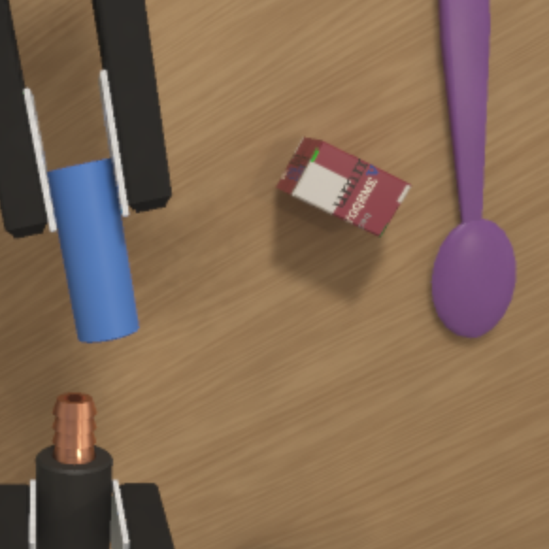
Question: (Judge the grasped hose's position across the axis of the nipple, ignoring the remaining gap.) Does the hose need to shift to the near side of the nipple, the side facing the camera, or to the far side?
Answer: near
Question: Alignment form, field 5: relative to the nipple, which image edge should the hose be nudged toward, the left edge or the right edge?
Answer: Left edge
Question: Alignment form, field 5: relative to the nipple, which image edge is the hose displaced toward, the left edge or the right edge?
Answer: Right edge
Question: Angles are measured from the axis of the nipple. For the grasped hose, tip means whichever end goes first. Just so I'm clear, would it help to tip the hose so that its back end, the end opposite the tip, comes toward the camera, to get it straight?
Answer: Yes
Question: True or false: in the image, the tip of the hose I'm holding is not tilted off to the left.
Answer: True
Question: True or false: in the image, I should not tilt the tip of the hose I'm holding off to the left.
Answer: False
